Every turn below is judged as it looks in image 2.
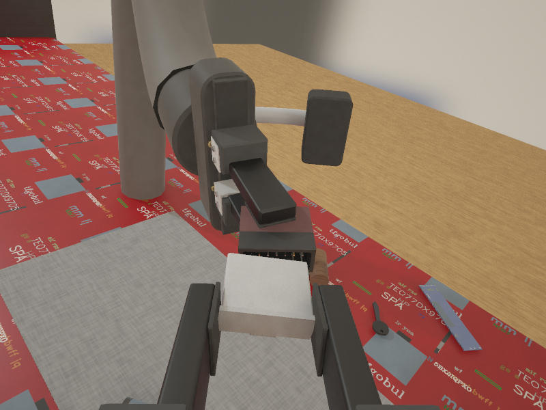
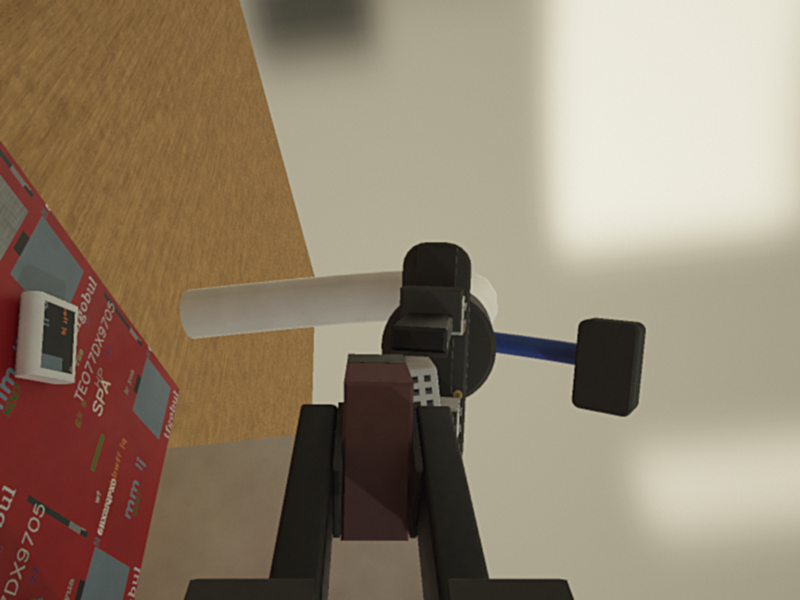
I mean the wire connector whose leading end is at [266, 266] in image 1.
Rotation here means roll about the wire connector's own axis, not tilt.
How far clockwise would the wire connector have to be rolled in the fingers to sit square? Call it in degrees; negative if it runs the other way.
+8
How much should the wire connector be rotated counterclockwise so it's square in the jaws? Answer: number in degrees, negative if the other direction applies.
-8
